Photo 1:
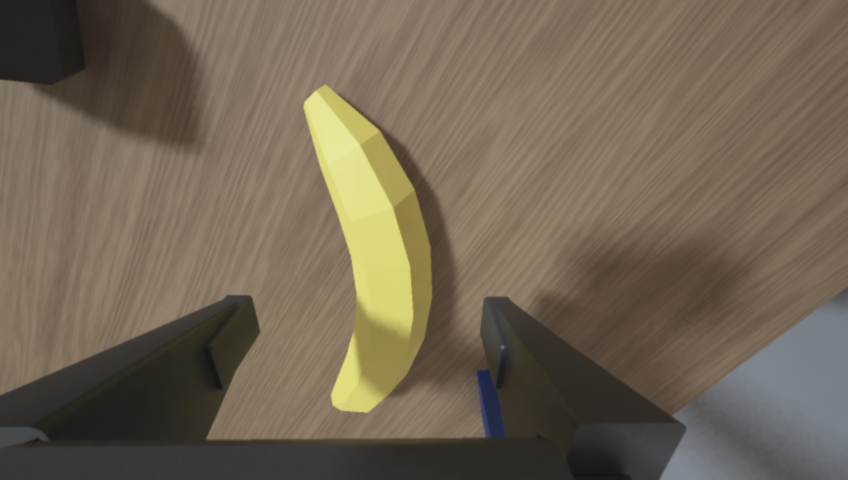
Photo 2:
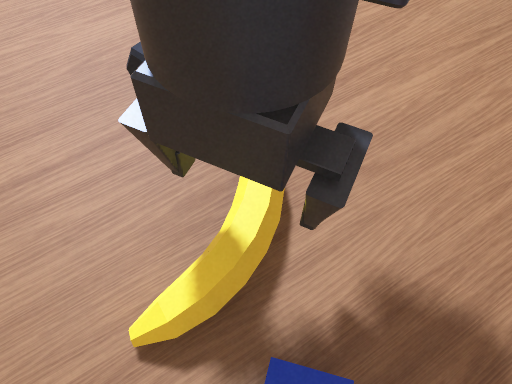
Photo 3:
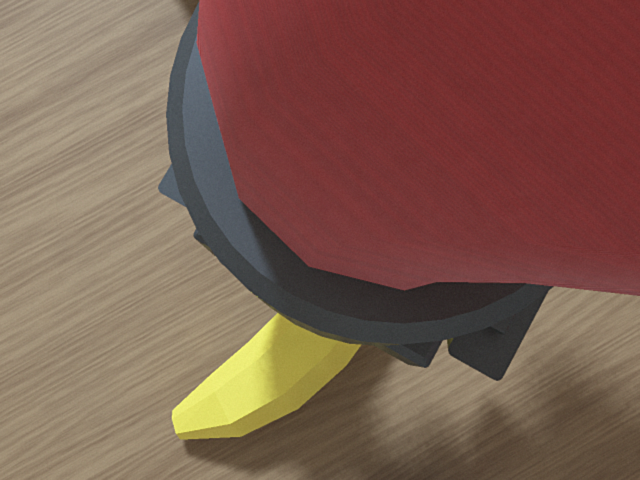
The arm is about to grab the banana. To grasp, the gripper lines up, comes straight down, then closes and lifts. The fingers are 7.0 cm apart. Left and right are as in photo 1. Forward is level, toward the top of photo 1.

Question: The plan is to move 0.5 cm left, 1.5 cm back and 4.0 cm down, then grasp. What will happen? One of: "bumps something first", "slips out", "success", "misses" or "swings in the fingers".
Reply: success
